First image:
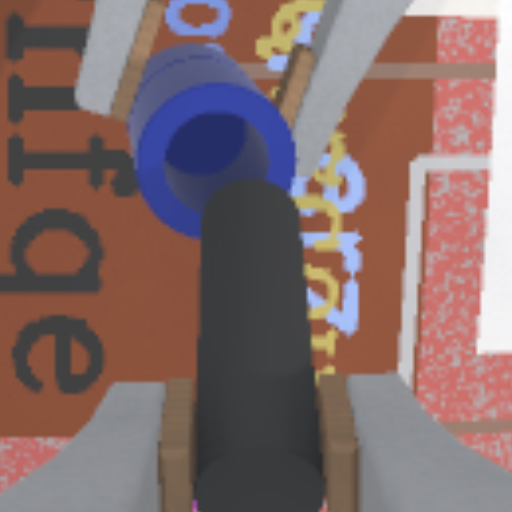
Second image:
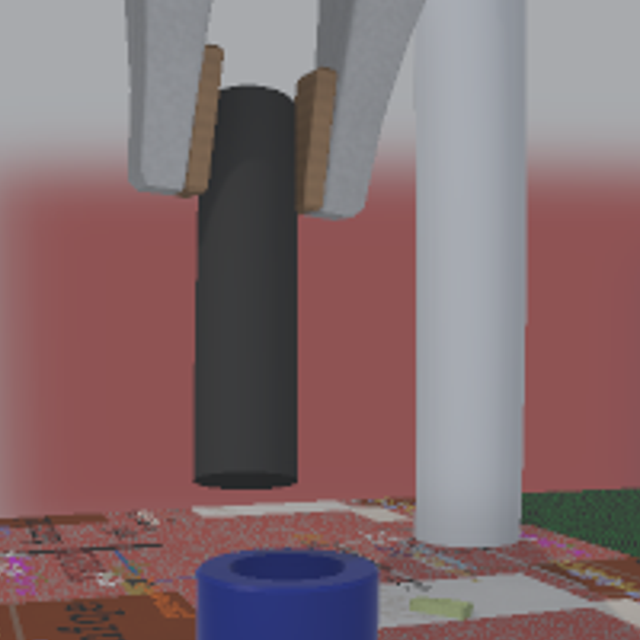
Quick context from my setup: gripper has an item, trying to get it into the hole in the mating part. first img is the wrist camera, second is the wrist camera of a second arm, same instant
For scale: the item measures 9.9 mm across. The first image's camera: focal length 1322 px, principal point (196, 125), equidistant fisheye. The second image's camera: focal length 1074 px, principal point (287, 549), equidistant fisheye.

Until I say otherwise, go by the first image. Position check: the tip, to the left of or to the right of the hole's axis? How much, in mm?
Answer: right, 2.7 mm

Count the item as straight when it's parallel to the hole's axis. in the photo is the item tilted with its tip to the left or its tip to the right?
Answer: right

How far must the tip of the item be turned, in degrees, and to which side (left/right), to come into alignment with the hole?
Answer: 5.6 degrees, left

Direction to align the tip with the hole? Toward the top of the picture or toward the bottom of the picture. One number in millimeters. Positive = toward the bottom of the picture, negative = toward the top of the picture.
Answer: -4.5

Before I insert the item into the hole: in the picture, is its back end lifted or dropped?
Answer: Dropped

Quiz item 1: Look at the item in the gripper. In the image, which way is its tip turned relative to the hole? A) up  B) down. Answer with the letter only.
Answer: A
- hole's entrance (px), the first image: (216, 163)
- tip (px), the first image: (250, 221)
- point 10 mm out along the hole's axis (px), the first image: (226, 184)
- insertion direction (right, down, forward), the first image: [-0.08, -0.18, 0.98]
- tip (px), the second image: (245, 481)
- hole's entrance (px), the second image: (287, 566)
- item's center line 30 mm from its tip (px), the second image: (247, 189)
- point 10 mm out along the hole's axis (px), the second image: (287, 458)
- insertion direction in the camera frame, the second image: [0.00, 0.98, 0.21]
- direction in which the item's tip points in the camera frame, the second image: [0.00, 0.99, -0.11]
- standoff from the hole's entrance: 7.4 mm
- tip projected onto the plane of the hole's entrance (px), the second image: (246, 558)
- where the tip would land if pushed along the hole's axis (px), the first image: (242, 204)

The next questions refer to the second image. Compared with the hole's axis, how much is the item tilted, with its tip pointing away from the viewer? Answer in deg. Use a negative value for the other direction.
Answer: -18.3

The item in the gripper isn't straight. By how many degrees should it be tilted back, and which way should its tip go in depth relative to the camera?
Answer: 18.3°, tip away from the camera
